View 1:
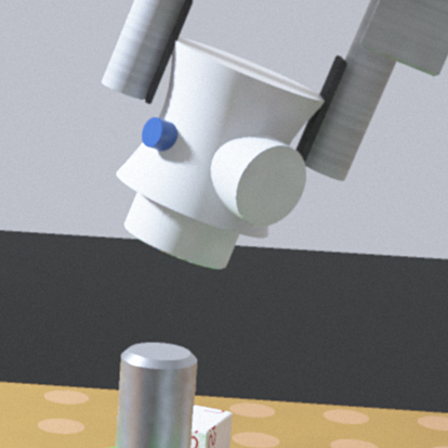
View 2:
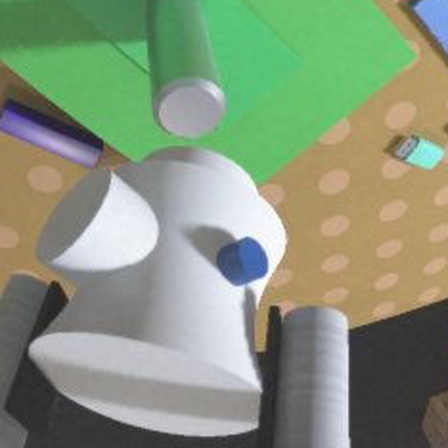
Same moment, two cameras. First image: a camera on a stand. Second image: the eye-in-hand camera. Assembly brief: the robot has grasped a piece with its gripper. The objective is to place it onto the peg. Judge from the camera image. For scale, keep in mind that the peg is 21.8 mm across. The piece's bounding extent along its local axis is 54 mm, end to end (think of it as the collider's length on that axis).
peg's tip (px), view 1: (159, 351)
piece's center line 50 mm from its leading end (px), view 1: (243, 83)
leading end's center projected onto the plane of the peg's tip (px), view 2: (182, 117)
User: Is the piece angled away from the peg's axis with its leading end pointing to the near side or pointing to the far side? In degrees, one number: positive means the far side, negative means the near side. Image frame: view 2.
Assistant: -2
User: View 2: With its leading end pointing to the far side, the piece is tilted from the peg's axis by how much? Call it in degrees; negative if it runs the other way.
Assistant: -2
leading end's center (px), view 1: (174, 245)
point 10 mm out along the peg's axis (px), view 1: (161, 317)
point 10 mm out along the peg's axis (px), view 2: (193, 134)
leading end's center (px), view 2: (195, 191)
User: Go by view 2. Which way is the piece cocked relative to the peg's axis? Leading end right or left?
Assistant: right
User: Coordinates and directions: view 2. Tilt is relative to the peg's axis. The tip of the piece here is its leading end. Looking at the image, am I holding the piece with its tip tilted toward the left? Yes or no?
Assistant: No
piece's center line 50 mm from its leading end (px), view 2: (151, 374)
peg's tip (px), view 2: (189, 112)
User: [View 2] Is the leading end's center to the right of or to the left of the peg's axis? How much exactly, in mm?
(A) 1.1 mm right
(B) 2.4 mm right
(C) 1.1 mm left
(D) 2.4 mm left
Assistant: D
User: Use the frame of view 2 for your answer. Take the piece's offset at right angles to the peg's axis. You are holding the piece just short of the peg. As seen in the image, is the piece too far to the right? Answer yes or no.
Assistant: No
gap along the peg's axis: 30.9 mm
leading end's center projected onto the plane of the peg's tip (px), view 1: (167, 350)
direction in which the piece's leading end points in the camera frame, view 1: [-0.37, 0.91, 0.20]
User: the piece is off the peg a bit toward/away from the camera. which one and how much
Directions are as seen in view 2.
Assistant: away, 1.4 mm
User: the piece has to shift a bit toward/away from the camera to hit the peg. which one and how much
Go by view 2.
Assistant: toward, 1.4 mm
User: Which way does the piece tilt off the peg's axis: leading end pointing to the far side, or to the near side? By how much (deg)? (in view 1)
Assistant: near side, 2°
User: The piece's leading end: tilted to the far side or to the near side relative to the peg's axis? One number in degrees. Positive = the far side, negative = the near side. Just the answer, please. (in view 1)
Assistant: -2
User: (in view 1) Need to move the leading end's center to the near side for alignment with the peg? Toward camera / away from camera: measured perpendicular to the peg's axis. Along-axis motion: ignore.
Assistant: yes
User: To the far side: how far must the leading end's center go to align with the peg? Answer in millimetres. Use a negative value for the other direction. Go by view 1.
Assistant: -1.4
